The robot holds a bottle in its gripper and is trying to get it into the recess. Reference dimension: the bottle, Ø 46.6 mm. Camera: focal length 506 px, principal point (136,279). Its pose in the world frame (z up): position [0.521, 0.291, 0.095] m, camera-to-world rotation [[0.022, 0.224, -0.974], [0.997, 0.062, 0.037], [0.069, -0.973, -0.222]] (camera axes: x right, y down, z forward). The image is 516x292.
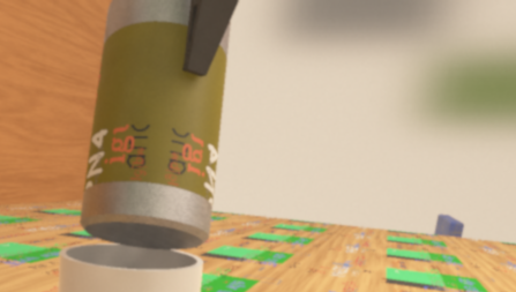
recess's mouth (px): (131,255)
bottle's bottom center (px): (143,237)
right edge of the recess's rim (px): (196,260)
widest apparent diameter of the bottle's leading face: 119 px
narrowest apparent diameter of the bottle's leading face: 24 px
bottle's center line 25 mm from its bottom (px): (151,170)
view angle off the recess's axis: 79.8 degrees
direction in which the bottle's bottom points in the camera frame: [-0.12, 0.99, -0.12]
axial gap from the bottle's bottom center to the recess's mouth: 7.4 mm
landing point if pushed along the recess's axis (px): (142,257)

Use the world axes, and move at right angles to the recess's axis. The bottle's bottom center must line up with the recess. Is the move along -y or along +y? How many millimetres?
3.8 mm -y

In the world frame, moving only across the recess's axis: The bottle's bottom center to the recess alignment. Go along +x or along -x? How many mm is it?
Can't tell exactly from this view: probably between 10.0 mm -x and 1.0 mm +x. A closer look or another angle would help.

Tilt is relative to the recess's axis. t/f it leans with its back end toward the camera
false

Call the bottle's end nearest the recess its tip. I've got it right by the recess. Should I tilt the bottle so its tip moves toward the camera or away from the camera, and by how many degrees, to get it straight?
Tip away from the camera, 19.8°

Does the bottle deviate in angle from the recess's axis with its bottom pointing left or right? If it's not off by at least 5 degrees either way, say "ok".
ok

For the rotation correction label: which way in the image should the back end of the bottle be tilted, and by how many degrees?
Left, 2.7°

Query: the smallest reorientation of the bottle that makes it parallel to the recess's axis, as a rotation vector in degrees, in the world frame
[3, 20, 0]

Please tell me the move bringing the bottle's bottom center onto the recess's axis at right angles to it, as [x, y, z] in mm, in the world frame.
[-2.3, -3.8, 0.0]

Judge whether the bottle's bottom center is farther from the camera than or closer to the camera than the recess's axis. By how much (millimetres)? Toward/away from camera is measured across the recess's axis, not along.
Unclear from this view: somewhere between 7.0 mm closer and 3.0 mm farther. A closer look or another angle would help.
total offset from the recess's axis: 4.4 mm
